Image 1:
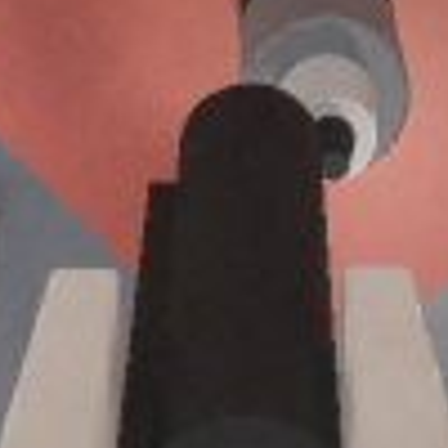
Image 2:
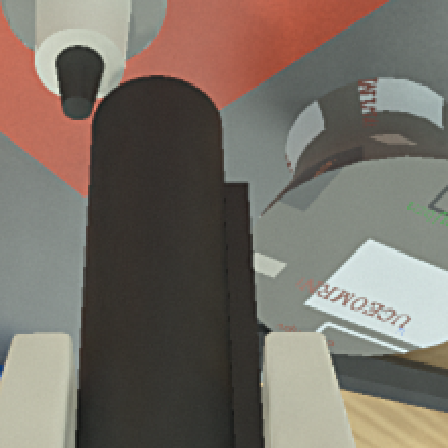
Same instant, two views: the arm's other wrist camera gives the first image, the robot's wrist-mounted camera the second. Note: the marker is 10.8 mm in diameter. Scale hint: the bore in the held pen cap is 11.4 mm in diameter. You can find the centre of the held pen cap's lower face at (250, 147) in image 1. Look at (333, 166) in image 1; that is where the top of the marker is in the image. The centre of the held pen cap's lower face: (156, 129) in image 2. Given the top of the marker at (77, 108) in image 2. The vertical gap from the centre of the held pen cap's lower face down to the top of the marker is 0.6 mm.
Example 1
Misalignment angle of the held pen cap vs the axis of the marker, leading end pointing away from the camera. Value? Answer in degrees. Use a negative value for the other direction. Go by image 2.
4
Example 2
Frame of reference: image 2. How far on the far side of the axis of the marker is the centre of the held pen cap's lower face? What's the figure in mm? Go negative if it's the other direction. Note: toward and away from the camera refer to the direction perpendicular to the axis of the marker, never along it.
1.7
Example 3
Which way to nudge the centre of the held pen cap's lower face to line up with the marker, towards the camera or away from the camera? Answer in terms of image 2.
towards
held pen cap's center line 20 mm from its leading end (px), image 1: (248, 255)
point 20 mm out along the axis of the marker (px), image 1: (344, 263)
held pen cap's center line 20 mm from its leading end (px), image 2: (156, 264)
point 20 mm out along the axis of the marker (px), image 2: (68, 253)
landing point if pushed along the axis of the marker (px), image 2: (156, 125)
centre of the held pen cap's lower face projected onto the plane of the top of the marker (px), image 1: (250, 145)
